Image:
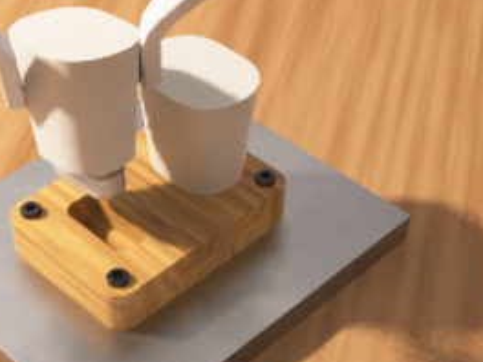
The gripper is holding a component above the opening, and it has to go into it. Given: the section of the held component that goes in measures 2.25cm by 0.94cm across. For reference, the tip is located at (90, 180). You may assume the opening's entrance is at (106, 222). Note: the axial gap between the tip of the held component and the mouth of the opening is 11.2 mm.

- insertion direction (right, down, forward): [-0.01, 0.68, 0.73]
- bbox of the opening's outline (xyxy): [67, 194, 146, 251]
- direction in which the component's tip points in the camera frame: [0.03, 0.80, 0.59]
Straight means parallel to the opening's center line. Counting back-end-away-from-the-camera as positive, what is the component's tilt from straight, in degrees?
11 degrees
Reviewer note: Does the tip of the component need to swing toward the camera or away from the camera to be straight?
The tip needs to swing 11° away from the camera.
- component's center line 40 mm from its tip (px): (73, 33)
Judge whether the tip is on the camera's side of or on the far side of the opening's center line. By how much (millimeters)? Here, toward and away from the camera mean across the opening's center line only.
far side, 4.4 mm
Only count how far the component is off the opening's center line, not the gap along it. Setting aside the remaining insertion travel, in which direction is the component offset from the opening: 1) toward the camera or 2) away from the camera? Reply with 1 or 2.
2
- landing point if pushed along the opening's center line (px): (93, 211)
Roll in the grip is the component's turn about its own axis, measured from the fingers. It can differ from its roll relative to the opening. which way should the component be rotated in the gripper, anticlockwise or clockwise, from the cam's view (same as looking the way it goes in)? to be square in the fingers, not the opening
clockwise
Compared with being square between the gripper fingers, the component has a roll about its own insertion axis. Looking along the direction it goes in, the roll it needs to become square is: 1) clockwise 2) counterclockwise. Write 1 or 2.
1
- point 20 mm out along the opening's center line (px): (101, 163)
